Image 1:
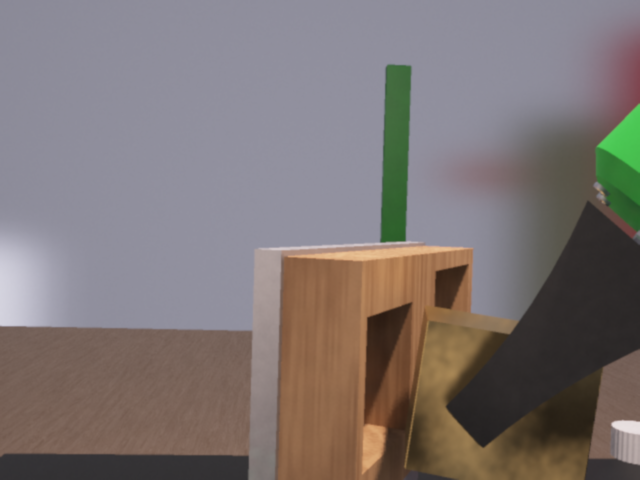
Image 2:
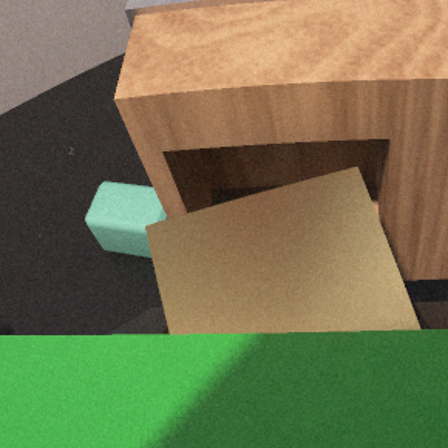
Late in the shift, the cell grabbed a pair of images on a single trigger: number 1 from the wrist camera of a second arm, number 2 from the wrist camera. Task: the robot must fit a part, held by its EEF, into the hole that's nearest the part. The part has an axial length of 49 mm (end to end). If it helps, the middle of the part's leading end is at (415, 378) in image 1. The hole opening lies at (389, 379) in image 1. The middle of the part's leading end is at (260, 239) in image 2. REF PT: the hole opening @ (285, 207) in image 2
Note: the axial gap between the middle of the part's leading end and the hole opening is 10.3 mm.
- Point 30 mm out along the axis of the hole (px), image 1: (480, 391)
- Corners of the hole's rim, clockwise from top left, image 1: (367, 317), (412, 301), (408, 430), (362, 474)
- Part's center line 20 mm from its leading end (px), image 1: (478, 390)
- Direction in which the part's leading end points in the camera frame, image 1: [-0.98, -0.15, 0.14]
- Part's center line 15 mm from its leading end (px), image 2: (278, 300)
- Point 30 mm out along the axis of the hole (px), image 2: (284, 324)
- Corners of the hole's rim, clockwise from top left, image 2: (162, 151), (390, 138), (381, 253), (206, 260)
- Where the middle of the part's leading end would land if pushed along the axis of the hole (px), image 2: (261, 202)
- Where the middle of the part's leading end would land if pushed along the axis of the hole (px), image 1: (384, 374)
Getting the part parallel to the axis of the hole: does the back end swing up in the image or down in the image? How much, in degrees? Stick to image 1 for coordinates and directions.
3° up
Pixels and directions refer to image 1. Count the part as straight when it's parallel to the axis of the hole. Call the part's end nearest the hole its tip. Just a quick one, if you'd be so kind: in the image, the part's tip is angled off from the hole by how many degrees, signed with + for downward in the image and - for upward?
-3°
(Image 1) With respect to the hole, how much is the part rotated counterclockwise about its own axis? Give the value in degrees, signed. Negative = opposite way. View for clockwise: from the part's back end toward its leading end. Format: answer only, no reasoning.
-2
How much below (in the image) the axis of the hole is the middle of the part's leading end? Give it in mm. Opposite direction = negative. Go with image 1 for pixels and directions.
-1.4
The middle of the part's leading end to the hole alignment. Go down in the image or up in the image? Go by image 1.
Down
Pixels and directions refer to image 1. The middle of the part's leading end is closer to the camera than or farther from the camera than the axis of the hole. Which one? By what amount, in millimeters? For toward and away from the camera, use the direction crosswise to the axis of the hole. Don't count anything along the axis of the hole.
5.8 mm closer
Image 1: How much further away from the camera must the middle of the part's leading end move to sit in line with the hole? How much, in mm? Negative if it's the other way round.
5.8
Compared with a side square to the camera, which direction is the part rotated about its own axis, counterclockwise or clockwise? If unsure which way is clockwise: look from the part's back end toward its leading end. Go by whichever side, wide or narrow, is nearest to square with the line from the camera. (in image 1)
Counterclockwise
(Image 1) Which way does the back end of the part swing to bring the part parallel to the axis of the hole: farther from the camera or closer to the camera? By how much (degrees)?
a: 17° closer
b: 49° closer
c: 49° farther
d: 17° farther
a
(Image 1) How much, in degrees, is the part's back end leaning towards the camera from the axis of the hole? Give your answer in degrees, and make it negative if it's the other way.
-17
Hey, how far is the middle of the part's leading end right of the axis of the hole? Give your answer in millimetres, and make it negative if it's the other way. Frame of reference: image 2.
-5.6
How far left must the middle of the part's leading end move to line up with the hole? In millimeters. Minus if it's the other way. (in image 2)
-5.6
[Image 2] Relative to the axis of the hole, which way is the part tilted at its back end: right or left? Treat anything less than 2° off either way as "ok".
Right
